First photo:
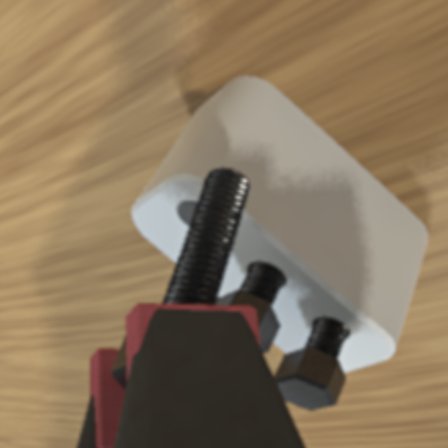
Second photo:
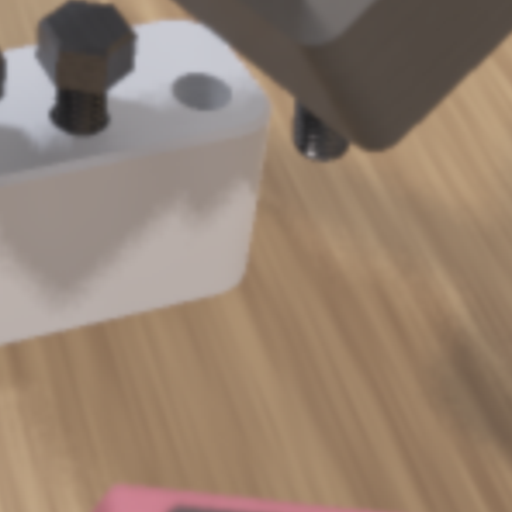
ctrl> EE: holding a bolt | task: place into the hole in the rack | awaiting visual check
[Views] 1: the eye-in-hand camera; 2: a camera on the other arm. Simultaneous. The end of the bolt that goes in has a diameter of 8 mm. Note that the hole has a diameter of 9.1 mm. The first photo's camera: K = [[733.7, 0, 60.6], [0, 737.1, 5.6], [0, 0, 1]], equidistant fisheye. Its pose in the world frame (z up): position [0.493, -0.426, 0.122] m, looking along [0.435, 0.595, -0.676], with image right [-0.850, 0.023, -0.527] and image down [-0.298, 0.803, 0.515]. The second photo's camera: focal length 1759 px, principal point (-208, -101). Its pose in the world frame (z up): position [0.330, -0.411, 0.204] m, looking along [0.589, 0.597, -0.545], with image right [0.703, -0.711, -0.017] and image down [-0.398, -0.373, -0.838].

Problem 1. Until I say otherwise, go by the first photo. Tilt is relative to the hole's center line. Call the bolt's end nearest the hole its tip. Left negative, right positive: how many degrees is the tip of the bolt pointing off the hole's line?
-10°
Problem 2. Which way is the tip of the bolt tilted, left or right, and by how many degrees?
Left, 10 degrees
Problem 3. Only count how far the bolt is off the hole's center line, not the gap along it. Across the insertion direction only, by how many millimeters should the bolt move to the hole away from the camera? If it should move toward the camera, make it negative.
+24 mm
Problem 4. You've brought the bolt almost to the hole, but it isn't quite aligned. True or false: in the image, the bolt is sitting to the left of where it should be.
False
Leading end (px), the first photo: (228, 181)
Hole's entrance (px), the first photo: (196, 216)
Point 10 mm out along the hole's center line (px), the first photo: (175, 252)
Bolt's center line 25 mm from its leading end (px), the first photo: (189, 303)
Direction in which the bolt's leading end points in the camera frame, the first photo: [0.37, -0.57, 0.73]
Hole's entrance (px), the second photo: (201, 91)
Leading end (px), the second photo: (321, 142)
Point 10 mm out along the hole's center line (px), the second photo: (208, 38)
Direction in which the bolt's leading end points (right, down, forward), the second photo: [0.14, 0.76, 0.63]
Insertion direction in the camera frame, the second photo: [0.02, 0.84, 0.54]
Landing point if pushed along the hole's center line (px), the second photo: (312, 184)
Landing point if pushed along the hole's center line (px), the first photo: (244, 151)
